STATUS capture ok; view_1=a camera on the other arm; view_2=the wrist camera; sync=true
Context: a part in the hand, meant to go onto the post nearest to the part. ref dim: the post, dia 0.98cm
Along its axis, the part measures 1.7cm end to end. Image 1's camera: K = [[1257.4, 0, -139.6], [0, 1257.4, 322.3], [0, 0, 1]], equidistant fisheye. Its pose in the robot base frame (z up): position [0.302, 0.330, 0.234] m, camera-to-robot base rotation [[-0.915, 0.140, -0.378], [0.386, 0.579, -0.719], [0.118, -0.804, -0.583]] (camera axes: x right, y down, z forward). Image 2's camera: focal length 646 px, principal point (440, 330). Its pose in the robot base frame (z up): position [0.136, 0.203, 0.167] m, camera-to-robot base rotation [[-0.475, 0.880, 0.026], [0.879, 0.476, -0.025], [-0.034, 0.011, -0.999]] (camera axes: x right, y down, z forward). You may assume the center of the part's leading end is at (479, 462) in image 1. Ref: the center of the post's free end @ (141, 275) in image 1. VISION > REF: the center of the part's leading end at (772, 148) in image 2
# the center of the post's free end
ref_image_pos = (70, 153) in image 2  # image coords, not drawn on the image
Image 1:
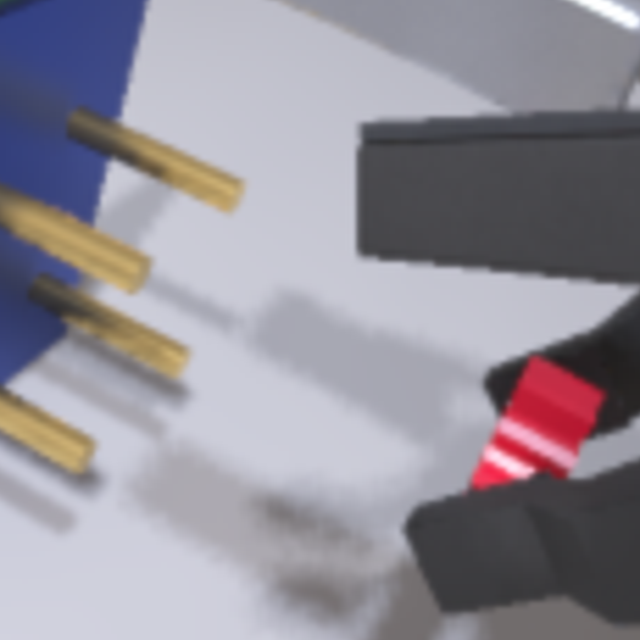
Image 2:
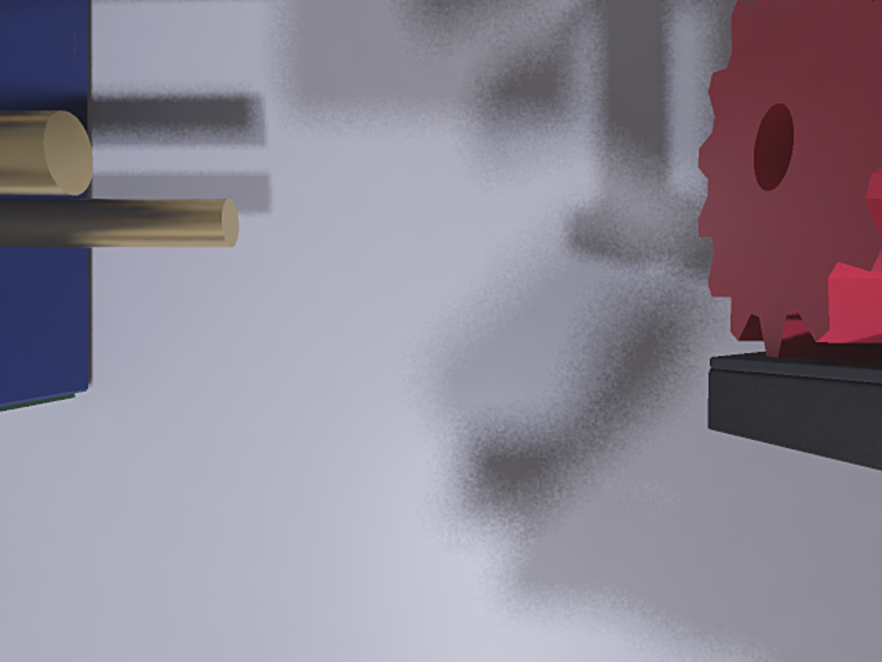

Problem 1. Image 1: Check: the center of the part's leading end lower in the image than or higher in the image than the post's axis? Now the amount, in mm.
2 mm lower
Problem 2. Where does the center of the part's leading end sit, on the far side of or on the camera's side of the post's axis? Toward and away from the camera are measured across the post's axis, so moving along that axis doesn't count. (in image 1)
Far side
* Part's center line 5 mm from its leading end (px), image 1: (499, 473)
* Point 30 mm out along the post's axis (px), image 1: (259, 336)
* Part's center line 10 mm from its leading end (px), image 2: (857, 147)
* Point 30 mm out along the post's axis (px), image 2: (316, 152)
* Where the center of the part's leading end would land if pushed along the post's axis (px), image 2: (82, 150)
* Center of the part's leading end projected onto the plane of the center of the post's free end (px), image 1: (140, 283)
